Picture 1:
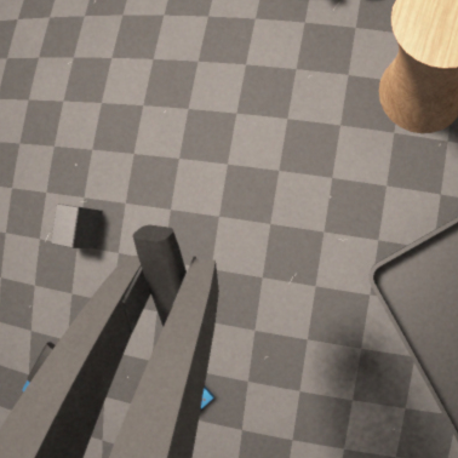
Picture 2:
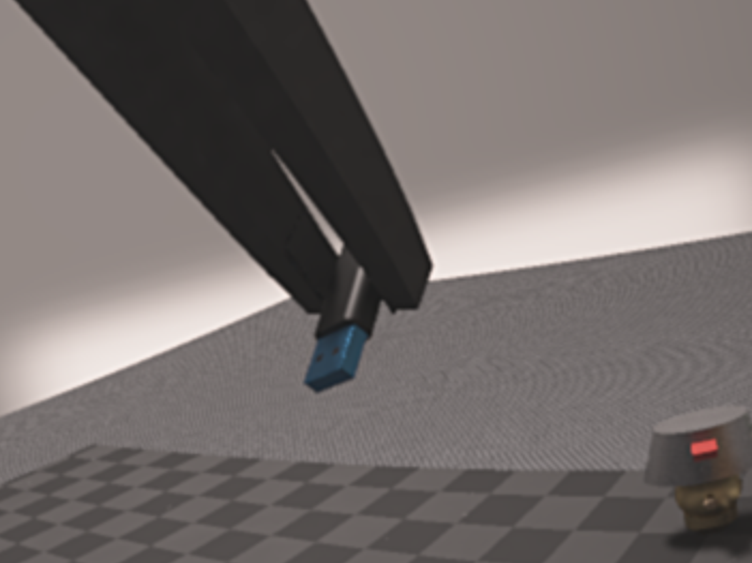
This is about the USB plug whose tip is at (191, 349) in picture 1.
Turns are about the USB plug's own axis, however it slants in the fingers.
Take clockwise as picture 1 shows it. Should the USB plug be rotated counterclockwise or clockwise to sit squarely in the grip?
counterclockwise

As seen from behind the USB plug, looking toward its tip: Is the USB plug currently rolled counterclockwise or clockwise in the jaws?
clockwise
